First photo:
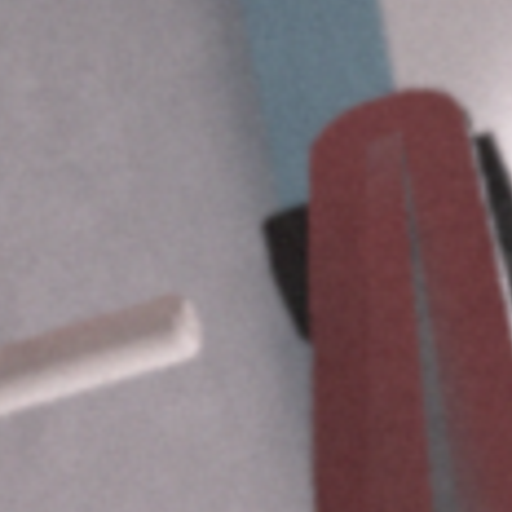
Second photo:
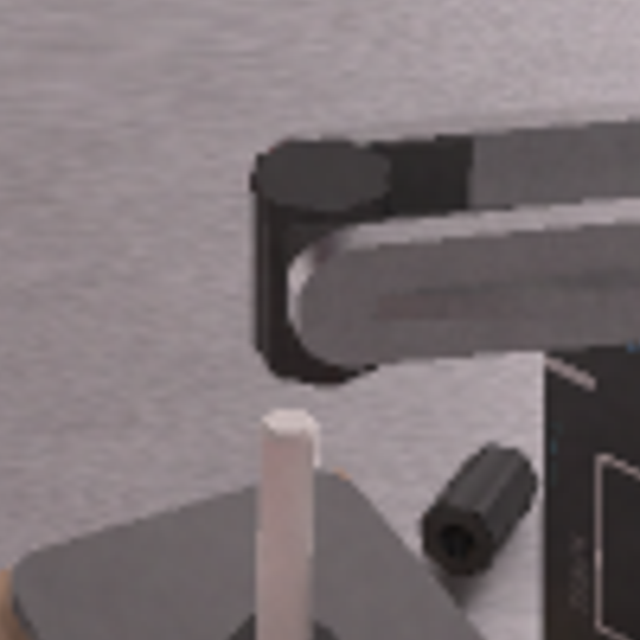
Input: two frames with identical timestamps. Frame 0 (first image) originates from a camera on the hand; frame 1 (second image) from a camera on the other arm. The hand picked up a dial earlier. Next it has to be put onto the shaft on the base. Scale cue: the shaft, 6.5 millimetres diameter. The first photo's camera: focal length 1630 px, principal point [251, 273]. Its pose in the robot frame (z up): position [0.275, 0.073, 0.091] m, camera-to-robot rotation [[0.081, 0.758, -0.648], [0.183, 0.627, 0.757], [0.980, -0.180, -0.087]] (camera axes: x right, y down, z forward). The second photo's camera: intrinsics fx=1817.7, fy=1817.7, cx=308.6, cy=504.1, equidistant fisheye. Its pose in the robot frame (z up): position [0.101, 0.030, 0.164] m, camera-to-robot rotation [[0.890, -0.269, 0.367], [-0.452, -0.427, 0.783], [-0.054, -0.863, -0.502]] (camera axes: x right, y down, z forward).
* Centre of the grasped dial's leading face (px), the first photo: [291, 284]
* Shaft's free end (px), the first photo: [191, 321]
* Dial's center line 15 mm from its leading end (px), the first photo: [441, 228]
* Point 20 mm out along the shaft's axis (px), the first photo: [387, 262]
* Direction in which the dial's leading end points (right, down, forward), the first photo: [-0.91, 0.35, 0.22]
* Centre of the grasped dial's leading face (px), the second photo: [321, 348]
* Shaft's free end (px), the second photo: [287, 420]
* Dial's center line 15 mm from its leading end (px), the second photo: [322, 232]
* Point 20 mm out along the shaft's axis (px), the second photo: [291, 269]
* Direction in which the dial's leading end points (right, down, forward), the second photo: [0.00, 0.74, 0.68]
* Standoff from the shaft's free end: 11.3 mm
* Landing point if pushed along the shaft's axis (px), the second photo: [317, 432]
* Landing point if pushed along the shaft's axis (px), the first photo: [179, 318]
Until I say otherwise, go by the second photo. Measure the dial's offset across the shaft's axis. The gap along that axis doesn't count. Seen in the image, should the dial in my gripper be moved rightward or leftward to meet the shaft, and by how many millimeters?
Leftward, 3.4 mm
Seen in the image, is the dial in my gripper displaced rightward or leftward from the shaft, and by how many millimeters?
Rightward, 3.4 mm
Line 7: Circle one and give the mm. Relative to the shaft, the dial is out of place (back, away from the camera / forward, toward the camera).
Forward, toward the camera, 2.0 mm
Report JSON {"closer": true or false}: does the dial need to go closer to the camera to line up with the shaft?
{"closer": false}
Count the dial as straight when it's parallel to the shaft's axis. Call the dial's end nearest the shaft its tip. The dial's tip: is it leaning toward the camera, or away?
away
